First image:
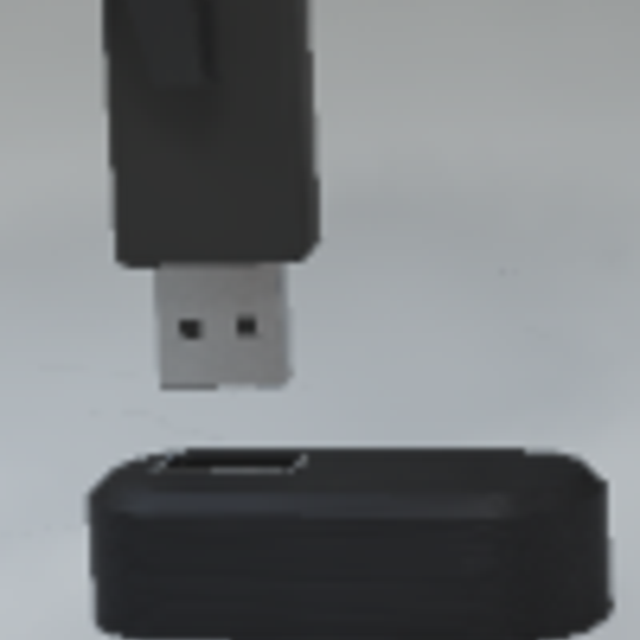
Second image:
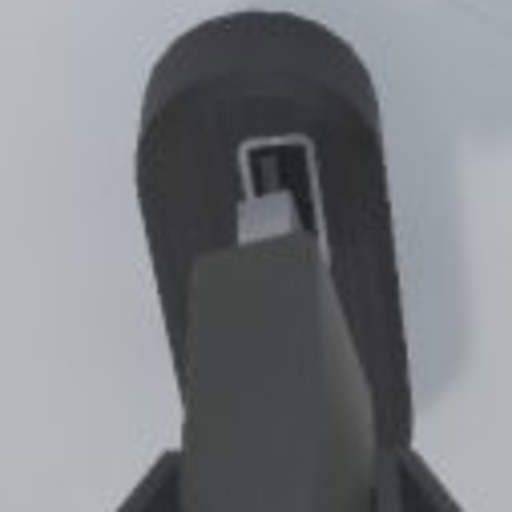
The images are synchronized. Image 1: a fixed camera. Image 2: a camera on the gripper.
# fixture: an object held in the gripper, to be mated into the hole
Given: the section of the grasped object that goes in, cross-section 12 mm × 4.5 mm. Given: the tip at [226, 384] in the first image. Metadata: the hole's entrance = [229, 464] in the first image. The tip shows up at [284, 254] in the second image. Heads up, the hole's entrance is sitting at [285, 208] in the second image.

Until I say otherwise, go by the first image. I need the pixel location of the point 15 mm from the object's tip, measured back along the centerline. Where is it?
[217, 224]

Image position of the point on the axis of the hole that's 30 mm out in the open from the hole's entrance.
[212, 145]

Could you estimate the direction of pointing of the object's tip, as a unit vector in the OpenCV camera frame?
[0.05, 1.00, 0.05]

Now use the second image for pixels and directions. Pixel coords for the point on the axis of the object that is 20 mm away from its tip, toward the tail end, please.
[285, 390]

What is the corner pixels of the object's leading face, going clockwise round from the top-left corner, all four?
[237, 201], [289, 188], [329, 305], [280, 317]

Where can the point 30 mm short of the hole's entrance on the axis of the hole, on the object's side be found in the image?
[285, 406]

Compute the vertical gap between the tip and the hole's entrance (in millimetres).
8

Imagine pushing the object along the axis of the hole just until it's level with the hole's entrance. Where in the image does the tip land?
[284, 209]

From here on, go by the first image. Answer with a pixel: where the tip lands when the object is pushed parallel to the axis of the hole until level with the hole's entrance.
[230, 465]

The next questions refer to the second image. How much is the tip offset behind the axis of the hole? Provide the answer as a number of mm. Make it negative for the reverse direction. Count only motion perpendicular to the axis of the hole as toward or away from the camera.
0

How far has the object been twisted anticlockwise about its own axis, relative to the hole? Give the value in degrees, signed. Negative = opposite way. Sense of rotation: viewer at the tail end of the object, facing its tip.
9

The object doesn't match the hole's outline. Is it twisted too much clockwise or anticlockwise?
anticlockwise
